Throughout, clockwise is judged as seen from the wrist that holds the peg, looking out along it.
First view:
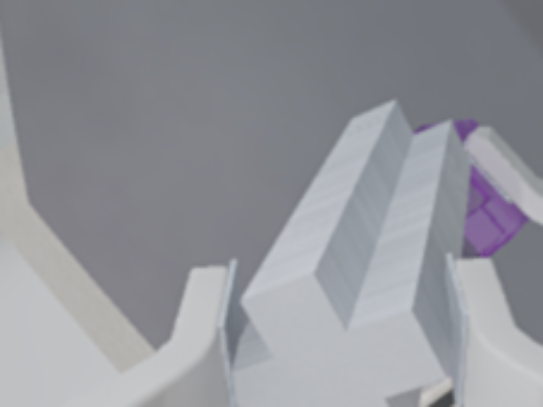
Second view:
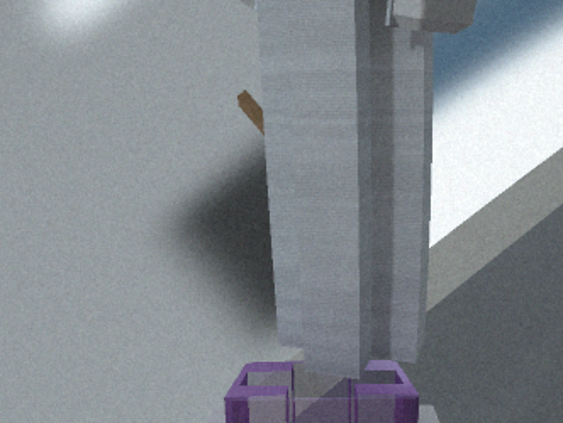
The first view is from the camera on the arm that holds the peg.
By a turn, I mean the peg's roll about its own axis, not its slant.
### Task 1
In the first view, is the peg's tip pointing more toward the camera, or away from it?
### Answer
Away
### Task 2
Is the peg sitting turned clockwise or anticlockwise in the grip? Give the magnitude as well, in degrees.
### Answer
25.7 deg anticlockwise
